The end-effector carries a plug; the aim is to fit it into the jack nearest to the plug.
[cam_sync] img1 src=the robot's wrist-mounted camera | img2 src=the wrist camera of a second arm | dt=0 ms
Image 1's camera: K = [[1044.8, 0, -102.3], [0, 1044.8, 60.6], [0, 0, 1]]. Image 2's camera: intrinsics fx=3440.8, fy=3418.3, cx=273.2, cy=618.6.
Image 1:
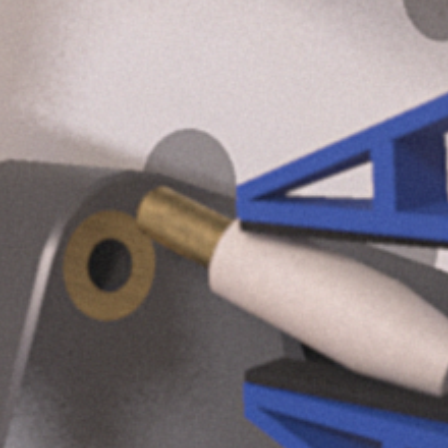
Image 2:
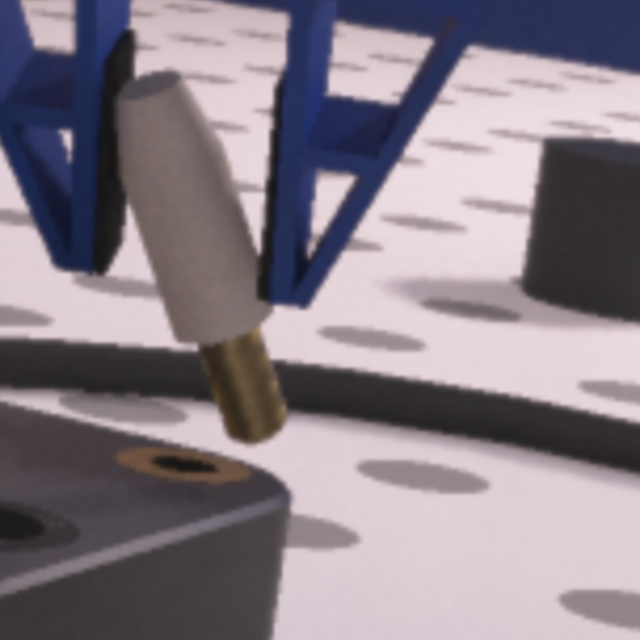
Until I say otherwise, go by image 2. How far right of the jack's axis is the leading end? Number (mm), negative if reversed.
6

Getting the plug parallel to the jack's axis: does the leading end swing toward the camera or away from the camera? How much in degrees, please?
15° toward

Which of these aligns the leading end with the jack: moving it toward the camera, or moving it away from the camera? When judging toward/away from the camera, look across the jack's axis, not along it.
away

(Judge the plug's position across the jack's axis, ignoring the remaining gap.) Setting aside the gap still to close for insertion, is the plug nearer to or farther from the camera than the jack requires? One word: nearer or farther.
nearer

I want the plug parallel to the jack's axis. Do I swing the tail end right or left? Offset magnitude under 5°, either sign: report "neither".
right

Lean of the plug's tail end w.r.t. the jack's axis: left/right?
left

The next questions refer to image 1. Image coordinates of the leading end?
[148, 207]

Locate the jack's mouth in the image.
[109, 265]

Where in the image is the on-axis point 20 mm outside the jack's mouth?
[236, 294]

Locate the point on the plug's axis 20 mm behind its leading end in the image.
[320, 296]

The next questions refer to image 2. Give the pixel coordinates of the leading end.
[260, 433]

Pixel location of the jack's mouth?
[183, 465]

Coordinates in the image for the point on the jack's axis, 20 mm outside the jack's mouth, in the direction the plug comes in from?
[213, 237]

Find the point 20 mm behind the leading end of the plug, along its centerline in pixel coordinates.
[192, 224]

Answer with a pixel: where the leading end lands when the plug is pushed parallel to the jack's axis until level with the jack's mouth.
[253, 482]

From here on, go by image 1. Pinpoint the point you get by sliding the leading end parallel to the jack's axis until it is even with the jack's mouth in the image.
[124, 204]

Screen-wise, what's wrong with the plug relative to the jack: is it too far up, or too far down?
It's too far up on the screen.

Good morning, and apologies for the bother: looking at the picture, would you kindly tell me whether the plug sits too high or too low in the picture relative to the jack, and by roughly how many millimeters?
Too high, by 7 mm
